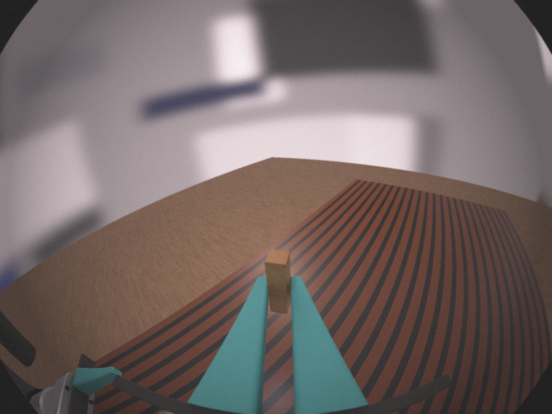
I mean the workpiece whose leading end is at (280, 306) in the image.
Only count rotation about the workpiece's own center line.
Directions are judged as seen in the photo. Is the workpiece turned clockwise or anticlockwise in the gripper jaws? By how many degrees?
Clockwise, 13 deg

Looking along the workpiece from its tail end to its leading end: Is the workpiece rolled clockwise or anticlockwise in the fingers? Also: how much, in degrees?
Clockwise, 13 deg

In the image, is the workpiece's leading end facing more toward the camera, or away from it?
Away

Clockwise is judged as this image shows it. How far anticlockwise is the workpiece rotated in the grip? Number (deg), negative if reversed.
-13
